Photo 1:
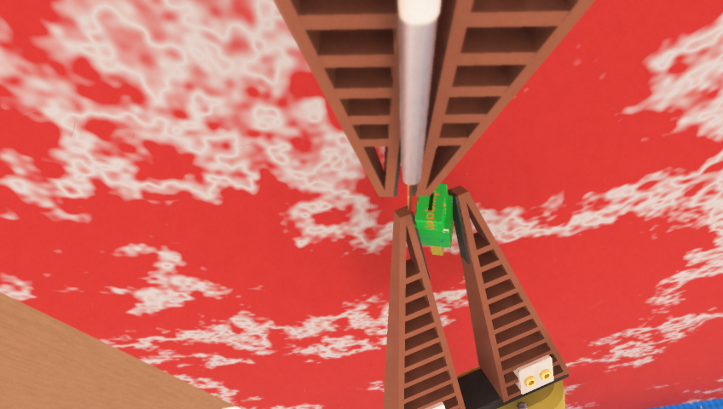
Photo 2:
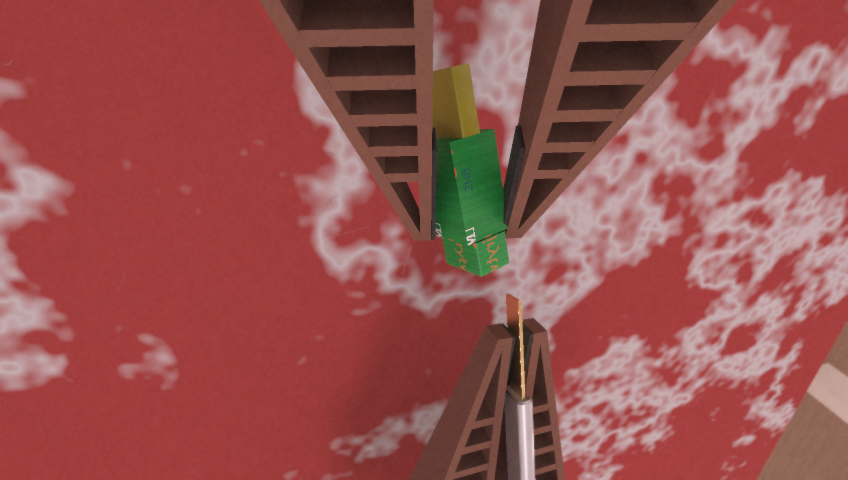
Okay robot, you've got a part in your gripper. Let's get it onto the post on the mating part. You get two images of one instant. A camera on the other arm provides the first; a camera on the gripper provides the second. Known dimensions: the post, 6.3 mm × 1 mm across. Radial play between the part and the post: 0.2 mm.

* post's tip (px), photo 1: [409, 204]
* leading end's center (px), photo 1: [430, 201]
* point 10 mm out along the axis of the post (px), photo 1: [408, 213]
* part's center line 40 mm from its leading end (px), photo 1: [438, 236]
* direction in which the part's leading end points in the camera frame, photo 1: [-0.23, -0.35, -0.91]
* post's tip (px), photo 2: [513, 296]
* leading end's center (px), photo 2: [477, 263]
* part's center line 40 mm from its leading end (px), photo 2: [449, 103]
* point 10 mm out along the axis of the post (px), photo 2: [511, 259]
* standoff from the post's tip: 9.5 mm
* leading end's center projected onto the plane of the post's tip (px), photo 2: [479, 298]
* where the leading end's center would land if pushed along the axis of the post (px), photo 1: [432, 191]

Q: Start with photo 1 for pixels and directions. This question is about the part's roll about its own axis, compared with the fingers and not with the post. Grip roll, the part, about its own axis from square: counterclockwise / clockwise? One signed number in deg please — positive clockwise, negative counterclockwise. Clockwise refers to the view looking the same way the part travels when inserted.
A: -32

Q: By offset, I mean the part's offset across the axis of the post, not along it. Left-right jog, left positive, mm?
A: 7.1 mm

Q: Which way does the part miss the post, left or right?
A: right

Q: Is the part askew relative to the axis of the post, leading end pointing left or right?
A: left

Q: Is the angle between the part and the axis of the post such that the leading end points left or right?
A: left

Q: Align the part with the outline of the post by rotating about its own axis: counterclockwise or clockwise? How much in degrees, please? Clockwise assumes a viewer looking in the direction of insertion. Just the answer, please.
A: clockwise, 12°

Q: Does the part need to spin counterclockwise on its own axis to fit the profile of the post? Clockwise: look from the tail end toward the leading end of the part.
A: no

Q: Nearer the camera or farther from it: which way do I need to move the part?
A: Nearer the camera.

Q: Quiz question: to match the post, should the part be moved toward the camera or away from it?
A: Toward it

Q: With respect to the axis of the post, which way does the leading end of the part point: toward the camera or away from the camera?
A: away

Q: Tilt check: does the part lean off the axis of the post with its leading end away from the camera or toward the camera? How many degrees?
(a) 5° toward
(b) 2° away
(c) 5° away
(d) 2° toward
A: b
